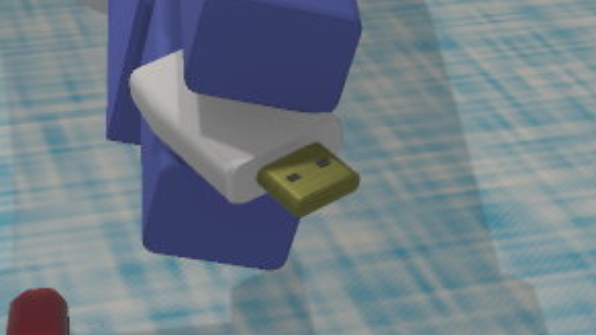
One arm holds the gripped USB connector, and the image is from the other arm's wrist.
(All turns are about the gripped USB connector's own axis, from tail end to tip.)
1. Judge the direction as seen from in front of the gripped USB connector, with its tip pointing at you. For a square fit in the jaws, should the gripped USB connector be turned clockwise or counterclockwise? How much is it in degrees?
16.8° clockwise

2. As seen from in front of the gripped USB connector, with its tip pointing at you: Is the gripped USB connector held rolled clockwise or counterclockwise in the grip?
counterclockwise

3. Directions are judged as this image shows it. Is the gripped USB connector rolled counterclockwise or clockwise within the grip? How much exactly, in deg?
16.8° counterclockwise

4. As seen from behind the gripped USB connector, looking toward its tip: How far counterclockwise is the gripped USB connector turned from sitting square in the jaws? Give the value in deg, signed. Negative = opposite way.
-16.8
